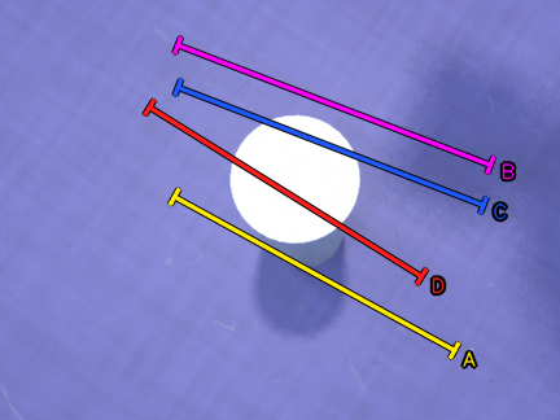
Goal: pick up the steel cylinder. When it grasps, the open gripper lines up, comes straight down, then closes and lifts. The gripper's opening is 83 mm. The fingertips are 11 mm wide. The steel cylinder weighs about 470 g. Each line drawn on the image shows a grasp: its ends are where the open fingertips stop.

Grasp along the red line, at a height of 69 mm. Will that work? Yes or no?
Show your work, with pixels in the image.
Open fingertips: (149, 107) and (421, 276)
Way in: clear.
The fingers overlap it by 37 mm from their tips.
Width at the pads: 28 mm
Once gripped, the pads press on it head-on.
Weight: about 470 g
Center of mass: (300, 208), 0 mm horizontally from the middle of where it's gripped
The pads can hold that.
Answer: Yes
